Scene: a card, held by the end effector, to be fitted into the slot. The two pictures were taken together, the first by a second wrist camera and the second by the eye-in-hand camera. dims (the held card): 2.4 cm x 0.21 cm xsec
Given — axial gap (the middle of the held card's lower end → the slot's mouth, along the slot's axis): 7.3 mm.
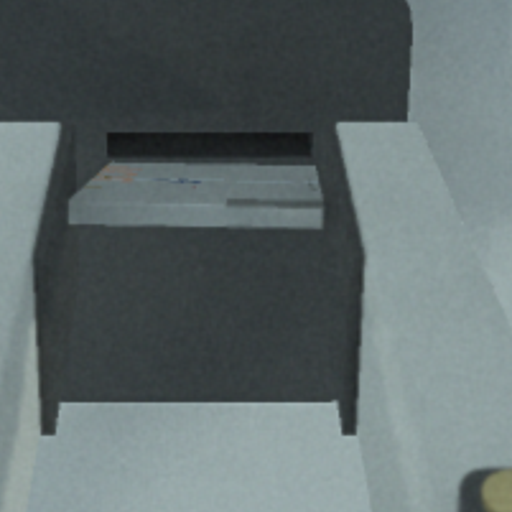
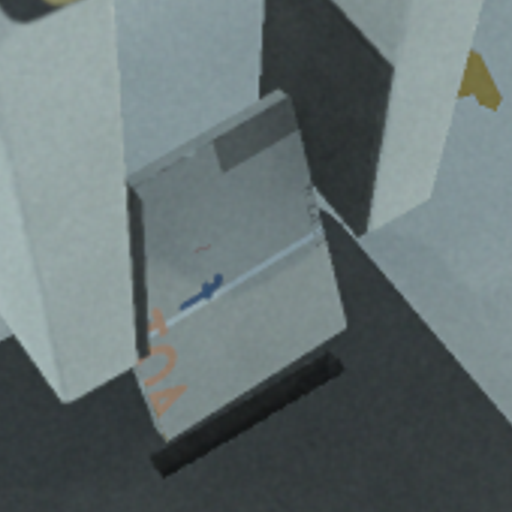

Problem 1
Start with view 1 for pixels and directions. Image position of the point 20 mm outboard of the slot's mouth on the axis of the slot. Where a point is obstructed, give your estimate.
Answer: (210, 227)

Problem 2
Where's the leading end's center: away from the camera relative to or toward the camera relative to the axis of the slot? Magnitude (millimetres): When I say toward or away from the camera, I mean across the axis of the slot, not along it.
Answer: 0.0 mm

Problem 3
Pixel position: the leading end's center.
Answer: (212, 172)

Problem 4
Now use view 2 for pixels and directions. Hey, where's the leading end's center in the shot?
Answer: (253, 379)

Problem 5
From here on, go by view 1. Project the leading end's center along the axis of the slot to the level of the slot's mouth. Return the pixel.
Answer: (211, 145)

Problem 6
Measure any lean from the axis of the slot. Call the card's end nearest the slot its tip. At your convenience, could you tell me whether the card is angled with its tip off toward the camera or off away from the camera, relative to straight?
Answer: Away

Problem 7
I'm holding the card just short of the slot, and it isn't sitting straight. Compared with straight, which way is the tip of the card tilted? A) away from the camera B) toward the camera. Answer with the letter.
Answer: A

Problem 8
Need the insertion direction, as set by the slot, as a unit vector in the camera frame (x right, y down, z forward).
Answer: [0.00, -0.34, 0.94]

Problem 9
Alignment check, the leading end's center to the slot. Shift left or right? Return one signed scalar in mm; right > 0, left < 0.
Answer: -0.3

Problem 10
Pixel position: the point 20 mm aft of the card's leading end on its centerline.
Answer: (202, 197)

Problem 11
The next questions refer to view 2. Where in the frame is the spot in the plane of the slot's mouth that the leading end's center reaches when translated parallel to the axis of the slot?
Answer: (251, 410)

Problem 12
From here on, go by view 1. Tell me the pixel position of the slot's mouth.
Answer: (209, 145)

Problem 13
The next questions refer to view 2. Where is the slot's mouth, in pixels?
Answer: (249, 412)

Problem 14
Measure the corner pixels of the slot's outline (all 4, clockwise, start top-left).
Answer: (148, 456), (330, 349), (346, 369), (164, 477)

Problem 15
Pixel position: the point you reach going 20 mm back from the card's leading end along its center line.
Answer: (211, 244)

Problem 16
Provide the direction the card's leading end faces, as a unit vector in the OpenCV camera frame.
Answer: [0.21, 0.67, 0.71]

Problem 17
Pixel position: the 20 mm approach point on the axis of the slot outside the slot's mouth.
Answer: (255, 320)

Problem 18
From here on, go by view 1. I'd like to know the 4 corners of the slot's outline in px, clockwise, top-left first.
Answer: (106, 133), (311, 133), (311, 156), (107, 156)
